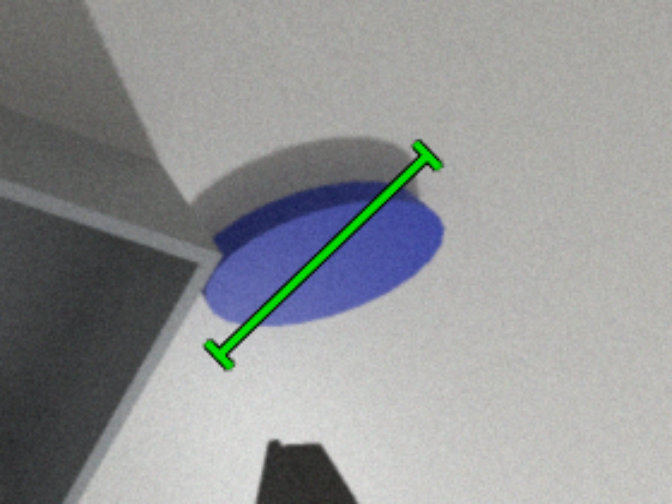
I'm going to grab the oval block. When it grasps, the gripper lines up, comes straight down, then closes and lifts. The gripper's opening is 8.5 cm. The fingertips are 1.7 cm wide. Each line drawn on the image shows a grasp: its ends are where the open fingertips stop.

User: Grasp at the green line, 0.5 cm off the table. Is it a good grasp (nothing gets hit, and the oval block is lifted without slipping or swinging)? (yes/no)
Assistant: yes
